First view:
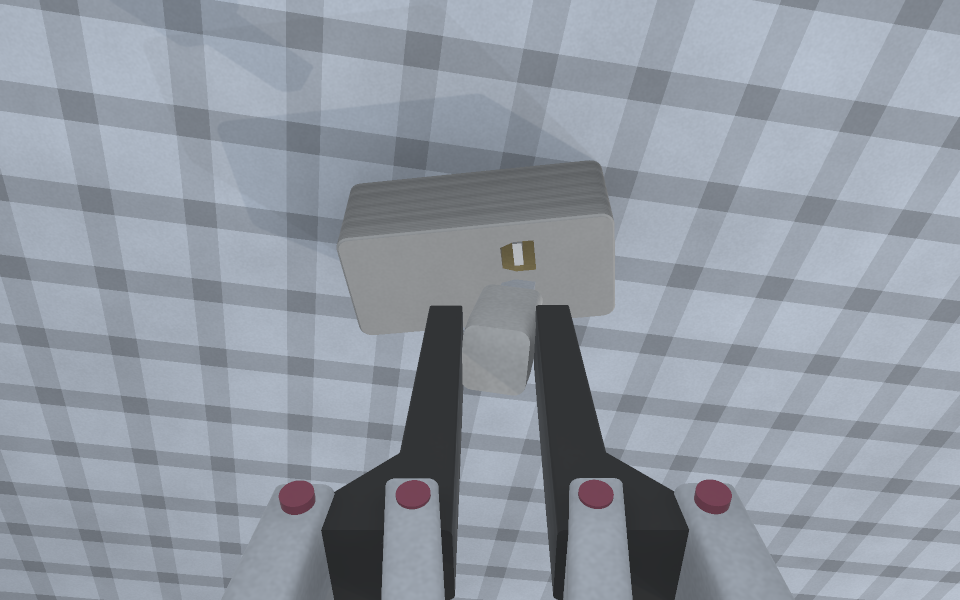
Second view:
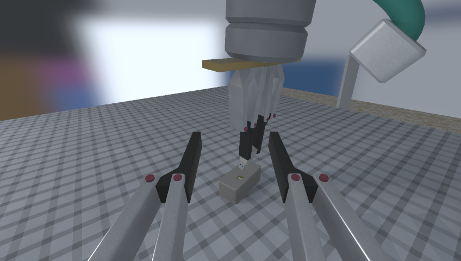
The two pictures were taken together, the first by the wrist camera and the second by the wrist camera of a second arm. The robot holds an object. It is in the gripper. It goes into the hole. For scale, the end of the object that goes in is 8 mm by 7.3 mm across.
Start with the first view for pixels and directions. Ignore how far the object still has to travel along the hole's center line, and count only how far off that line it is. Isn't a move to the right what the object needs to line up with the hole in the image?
Yes

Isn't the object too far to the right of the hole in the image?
No

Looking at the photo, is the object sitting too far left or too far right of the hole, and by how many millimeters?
Too far left, 0.7 mm

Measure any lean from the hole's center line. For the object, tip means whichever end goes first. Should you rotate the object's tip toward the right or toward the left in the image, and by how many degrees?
Toward the left, 8°

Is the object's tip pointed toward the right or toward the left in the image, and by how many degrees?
Toward the right, 8°

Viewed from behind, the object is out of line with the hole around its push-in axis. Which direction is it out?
Clockwise

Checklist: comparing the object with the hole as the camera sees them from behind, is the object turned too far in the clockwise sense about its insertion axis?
Yes

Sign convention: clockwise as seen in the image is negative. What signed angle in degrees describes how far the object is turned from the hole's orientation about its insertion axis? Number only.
-9

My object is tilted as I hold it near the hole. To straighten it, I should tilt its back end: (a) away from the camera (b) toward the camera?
a

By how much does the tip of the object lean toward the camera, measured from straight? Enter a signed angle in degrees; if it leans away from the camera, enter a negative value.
-20°

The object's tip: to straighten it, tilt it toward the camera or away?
Toward, by 20°.

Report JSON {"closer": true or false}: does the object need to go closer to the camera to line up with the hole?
{"closer": false}

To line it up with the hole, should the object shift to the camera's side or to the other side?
the other side
